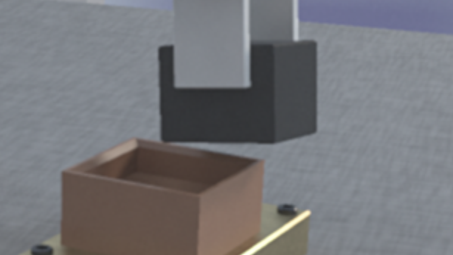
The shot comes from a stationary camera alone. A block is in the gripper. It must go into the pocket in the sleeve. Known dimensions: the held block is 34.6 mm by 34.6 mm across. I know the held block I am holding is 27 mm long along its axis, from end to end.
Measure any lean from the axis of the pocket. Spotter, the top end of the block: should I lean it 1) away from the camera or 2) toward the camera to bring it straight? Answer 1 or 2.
2

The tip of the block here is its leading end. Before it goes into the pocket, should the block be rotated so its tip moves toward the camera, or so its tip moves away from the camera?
It should be rotated so its tip moves away from the camera.

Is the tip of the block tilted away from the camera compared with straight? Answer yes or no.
no

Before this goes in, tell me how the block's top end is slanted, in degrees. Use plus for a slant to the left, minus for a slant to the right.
+4°

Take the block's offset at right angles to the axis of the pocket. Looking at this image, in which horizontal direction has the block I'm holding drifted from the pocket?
To the right.

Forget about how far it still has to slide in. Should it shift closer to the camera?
Yes

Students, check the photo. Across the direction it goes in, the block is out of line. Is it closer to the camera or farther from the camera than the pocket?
Farther
